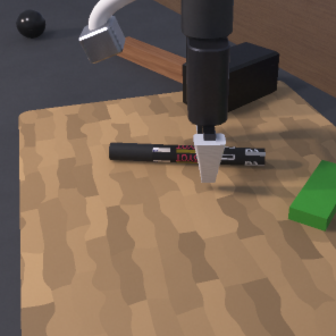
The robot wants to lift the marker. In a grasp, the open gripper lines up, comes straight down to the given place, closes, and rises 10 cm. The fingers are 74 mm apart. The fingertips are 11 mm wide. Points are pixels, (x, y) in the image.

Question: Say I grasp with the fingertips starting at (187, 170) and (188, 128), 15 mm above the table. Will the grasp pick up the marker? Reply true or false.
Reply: false
